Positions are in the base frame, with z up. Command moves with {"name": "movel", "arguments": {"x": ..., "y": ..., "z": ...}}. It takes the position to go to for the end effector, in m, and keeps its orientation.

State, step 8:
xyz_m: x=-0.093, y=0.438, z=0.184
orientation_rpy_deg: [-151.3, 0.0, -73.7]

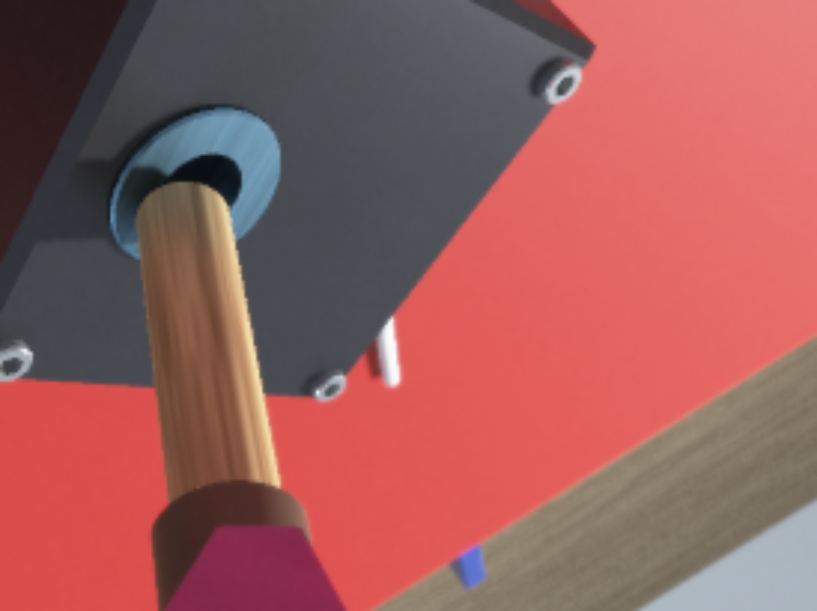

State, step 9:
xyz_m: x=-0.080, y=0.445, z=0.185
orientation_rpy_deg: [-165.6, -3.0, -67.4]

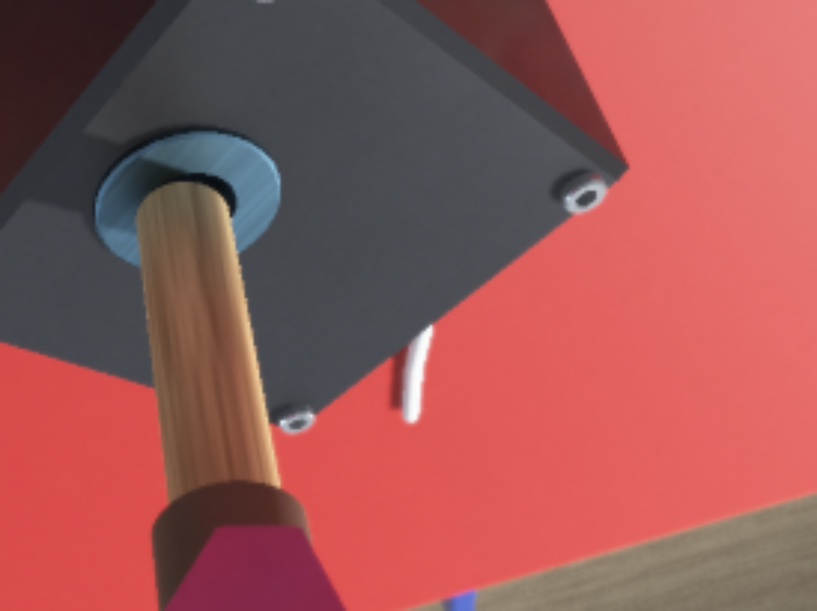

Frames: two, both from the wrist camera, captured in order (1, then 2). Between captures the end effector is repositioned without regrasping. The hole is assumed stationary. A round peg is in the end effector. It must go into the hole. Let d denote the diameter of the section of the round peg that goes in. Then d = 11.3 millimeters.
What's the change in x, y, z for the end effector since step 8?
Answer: x=0.013, y=0.007, z=0.001

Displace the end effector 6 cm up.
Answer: {"name": "movel", "arguments": {"x": -0.080, "y": 0.445, "z": 0.245}}
